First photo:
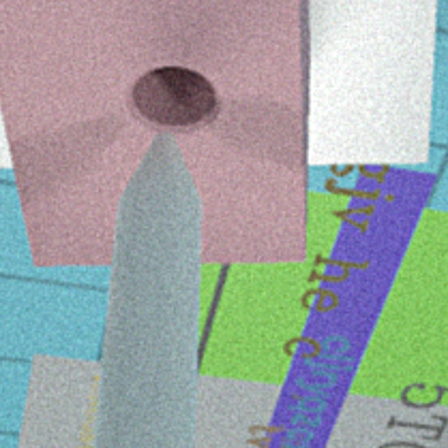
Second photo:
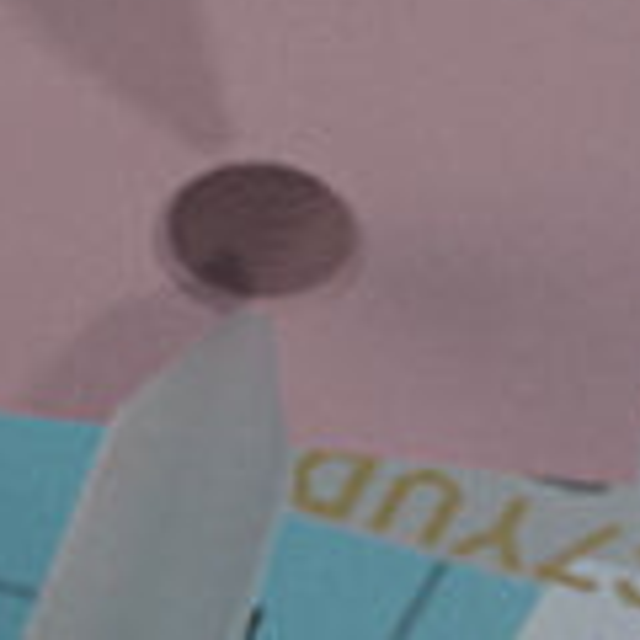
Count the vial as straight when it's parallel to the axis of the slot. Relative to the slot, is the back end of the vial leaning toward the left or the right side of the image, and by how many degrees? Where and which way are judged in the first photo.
Toward the right side, 6 degrees

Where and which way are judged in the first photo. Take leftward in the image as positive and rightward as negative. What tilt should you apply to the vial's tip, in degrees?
-6°

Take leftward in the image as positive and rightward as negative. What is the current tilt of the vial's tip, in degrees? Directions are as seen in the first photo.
6°

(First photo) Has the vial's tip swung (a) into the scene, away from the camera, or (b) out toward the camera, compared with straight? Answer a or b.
b

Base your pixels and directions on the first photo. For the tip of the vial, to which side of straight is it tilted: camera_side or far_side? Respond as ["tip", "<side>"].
["tip", "camera_side"]
